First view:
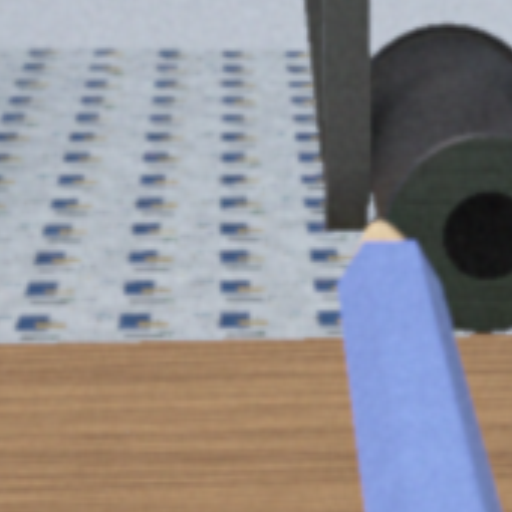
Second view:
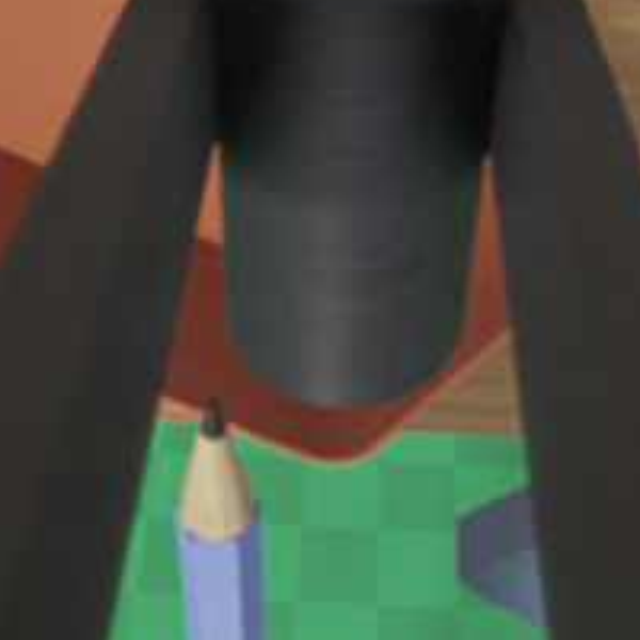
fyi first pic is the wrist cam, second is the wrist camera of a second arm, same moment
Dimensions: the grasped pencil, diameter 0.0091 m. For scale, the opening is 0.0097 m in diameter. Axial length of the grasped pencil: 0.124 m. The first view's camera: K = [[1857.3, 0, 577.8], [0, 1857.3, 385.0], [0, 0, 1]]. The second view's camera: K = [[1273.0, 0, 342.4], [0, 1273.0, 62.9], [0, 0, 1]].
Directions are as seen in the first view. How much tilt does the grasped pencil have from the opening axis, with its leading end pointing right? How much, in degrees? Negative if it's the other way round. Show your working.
Leading end at (376, 220)
50 mm back along its center line: (418, 431)
If it were straight, that would be at (418, 431)
The difference has a component of 0.0 px left
At about 13.75 px/mm, that's 0.0 / 13.75 = 0.0 mm
Its rear end leans asin(0.0 / 50) = 0° that way
So: 0

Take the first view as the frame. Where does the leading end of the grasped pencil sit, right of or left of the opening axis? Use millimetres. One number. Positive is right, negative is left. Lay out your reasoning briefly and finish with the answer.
Leading end at (376, 220), opening at (488, 236)
Gap along the axis ≈ 8.9 mm
Pushed straight in, it lands at (371, 193)
Its miss has a component of 101.5 px left
Scale that way ≈ 9.74 px/mm
Offset = 101.5 / 9.74 = 10.4 mm
So: -10.4

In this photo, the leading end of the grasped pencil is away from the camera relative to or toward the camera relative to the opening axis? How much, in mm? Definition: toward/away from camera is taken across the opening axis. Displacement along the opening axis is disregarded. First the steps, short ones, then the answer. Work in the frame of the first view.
The first view: leading end at (376, 220), opening at (488, 236)
The second view: leading end at (211, 401), opening at (345, 309)
Let g be the gap along the axis, d the offset away from the first view's camera, and s the offset to the right in the first view
s ≈ -10.4 mm
In the first view it looks -5.2 mm out along the axis: 0.34 g + 0.94 d + 0.08 s = -5.2
In the second view it looks 9.2 mm out along the axis: 0.63 g - 0.75 d + 0.22 s = 9.2
Solving: g = 8.9 mm, d = -7.9 mm
So: 7.9 mm toward

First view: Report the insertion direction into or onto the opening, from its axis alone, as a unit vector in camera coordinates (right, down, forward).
[-0.16, -0.39, 0.91]

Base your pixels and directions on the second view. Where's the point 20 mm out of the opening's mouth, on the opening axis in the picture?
(339, 433)

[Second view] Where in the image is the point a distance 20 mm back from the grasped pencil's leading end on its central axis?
(219, 515)

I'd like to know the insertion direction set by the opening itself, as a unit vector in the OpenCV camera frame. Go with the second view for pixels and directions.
[0.03, -0.76, -0.64]

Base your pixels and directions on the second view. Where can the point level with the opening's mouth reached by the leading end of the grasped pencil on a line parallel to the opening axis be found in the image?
(208, 343)

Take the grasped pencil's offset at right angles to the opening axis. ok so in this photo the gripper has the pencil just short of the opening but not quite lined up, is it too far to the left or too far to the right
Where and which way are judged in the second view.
too far to the left

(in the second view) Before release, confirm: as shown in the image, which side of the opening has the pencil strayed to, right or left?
Left

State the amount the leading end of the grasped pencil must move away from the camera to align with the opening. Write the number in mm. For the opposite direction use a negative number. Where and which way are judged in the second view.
3.6
